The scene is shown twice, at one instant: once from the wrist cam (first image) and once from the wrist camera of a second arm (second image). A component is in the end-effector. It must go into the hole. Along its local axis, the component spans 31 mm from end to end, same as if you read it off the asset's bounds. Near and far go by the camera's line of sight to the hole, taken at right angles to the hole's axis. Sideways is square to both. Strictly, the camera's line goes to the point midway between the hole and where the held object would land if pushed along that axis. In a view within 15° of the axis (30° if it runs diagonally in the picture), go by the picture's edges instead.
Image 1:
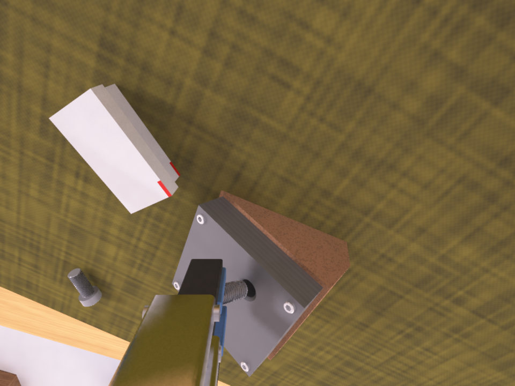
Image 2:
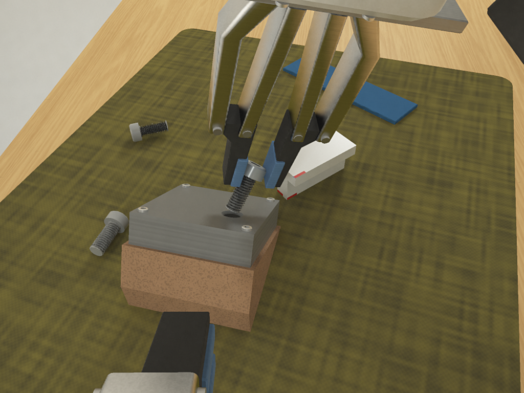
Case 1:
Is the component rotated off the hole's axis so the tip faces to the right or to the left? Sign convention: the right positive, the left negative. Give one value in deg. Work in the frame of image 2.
-21
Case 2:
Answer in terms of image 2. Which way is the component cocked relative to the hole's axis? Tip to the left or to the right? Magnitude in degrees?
Left, 21°
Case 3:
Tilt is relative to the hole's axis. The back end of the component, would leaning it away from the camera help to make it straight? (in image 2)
No
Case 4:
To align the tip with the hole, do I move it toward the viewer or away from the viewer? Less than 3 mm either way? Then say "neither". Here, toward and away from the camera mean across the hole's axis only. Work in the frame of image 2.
neither
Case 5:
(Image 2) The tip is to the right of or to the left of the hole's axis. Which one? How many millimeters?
Left, 0.3 mm
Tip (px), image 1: (240, 289)
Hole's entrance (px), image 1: (246, 289)
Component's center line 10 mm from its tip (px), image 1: (228, 292)
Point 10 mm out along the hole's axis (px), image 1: (233, 299)
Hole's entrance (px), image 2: (232, 214)
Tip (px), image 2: (232, 210)
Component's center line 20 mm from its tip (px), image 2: (247, 181)
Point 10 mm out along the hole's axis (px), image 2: (233, 198)
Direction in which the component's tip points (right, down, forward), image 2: [-0.46, 0.87, 0.15]
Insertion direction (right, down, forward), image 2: [-0.11, 0.96, 0.26]
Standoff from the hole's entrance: 1.8 mm
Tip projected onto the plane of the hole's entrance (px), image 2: (232, 212)
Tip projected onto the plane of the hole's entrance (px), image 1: (242, 287)
